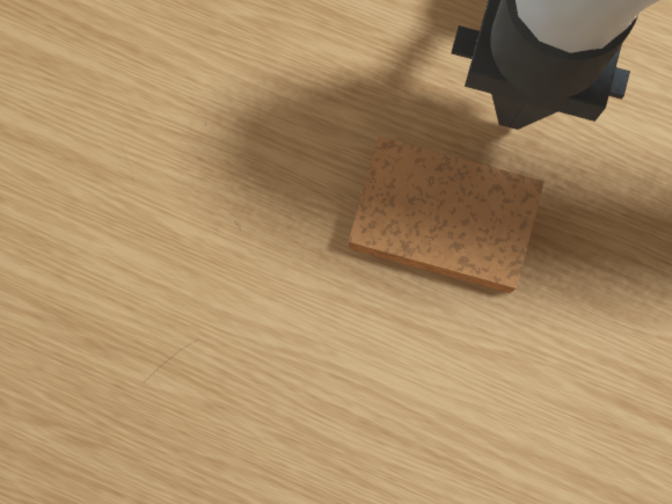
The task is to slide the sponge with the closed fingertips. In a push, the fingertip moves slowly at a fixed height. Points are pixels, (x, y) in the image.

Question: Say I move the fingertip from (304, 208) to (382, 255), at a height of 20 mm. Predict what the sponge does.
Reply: It slides, and turns counterclockwise by about 20° (seen from above).
